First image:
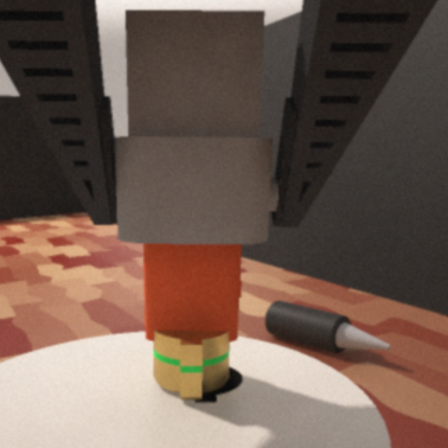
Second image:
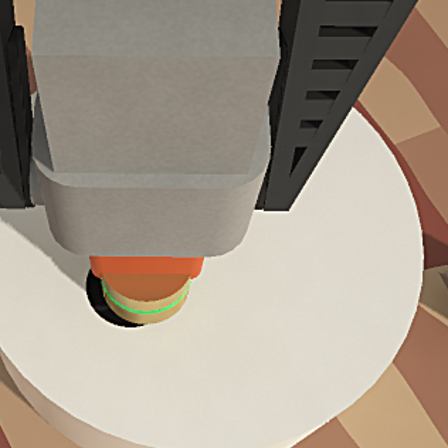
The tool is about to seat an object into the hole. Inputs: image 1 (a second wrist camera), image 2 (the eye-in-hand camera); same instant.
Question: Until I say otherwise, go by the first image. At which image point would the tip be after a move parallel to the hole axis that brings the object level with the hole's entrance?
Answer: (191, 379)

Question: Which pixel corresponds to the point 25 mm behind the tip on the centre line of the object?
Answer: (192, 285)

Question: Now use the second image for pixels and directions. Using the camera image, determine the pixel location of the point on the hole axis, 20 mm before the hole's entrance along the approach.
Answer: (133, 247)

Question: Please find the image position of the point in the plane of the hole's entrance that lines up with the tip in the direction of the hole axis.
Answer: (145, 285)

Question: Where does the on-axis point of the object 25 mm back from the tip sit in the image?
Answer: (147, 233)

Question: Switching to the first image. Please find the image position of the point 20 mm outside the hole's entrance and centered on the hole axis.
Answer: (202, 305)

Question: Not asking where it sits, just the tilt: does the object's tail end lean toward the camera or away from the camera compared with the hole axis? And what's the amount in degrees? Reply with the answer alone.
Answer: 0°

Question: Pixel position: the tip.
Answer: (191, 377)

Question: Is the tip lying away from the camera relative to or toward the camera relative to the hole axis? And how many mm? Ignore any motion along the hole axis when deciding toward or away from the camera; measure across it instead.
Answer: 0.1 mm toward

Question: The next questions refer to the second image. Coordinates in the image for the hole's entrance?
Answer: (129, 286)

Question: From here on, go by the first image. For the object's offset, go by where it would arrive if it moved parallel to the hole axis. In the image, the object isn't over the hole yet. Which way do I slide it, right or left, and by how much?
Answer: Right, 3.6 mm

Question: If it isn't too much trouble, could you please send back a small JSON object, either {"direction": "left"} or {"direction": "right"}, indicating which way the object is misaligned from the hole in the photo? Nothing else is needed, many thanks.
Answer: {"direction": "left"}

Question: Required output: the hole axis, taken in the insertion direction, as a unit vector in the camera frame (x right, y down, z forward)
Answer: [0.04, 0.96, 0.28]

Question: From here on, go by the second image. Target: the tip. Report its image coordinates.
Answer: (145, 284)

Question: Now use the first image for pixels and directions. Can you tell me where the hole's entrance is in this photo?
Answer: (204, 378)

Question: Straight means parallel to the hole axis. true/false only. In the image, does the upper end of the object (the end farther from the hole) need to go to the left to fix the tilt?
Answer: true

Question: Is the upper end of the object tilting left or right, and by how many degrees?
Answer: Right, 3 degrees
